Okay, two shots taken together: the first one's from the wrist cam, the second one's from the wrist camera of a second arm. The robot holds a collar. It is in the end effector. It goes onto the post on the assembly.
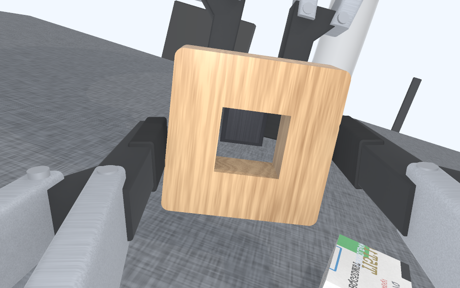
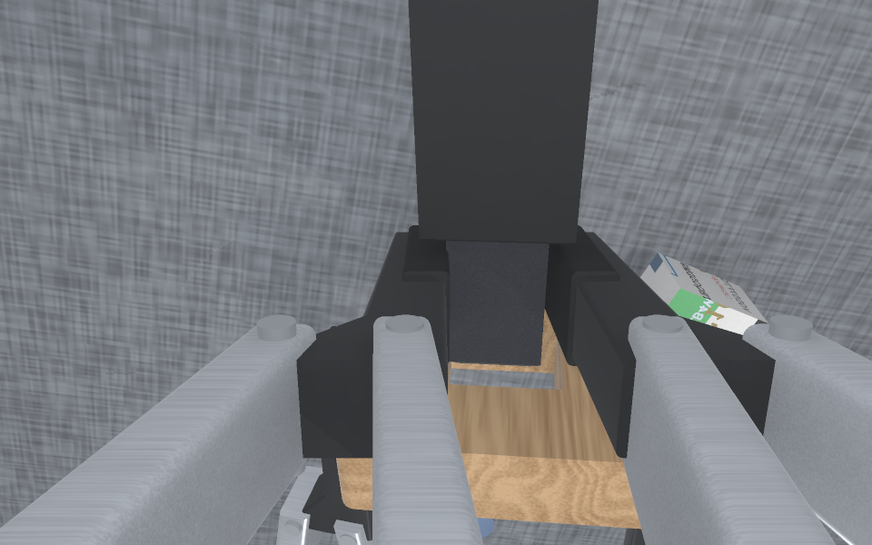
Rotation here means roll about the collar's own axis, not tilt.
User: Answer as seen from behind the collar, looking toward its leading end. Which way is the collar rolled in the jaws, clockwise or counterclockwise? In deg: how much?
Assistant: 7.9° clockwise

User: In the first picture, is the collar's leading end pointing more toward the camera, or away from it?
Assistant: away
